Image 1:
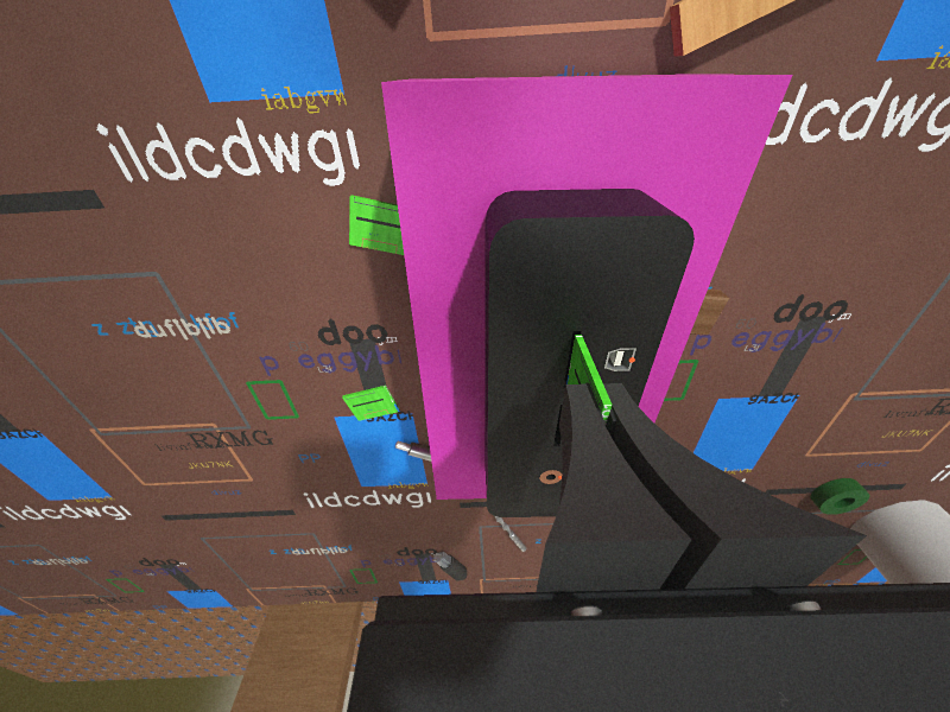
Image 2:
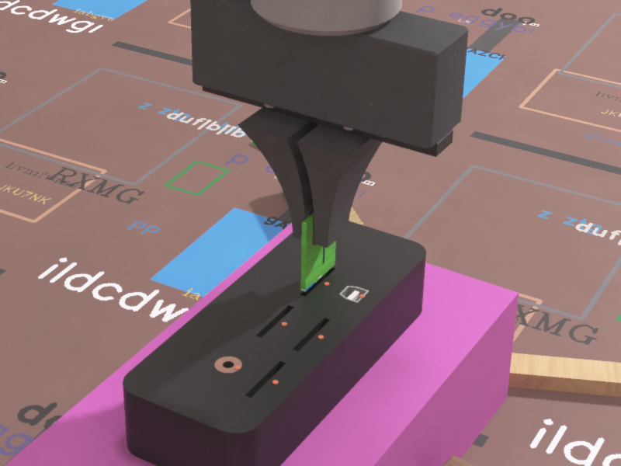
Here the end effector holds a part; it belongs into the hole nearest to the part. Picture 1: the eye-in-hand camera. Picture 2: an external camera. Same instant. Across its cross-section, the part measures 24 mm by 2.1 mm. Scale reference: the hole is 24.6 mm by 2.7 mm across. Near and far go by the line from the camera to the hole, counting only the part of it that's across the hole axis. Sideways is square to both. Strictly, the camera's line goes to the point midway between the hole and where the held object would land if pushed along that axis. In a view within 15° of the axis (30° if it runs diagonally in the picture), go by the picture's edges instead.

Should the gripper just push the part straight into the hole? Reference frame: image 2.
Yes. It's lined up and straight, so push it straight in.
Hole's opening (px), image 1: [571, 360]
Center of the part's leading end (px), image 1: [573, 364]
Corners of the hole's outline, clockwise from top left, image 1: [573, 331], [581, 330], [570, 387], [563, 387]
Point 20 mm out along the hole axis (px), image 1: [586, 401]
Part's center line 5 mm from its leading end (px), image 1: [576, 373]
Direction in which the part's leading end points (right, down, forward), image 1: [-0.02, -0.60, 0.80]
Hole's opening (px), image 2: [318, 281]
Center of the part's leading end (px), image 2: [318, 277]
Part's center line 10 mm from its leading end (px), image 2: [318, 256]
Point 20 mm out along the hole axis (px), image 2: [319, 239]
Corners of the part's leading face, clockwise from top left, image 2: [300, 290], [330, 263], [335, 264], [305, 292]
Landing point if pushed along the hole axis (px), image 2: [318, 281]
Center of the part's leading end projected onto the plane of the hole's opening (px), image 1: [571, 360]
